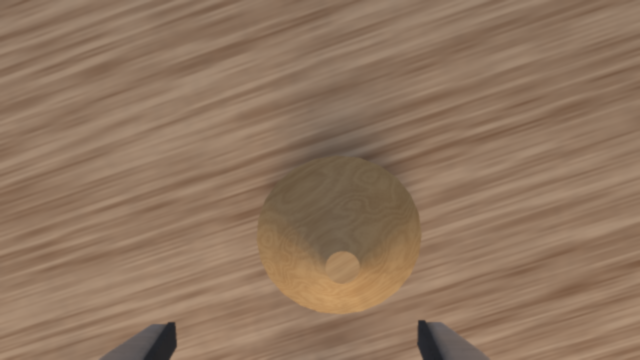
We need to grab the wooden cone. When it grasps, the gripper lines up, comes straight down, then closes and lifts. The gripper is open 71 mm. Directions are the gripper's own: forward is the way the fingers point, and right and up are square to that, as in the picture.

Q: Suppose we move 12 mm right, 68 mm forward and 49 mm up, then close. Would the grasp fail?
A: Yes

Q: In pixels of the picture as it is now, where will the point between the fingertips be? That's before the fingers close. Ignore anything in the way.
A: (331, 141)
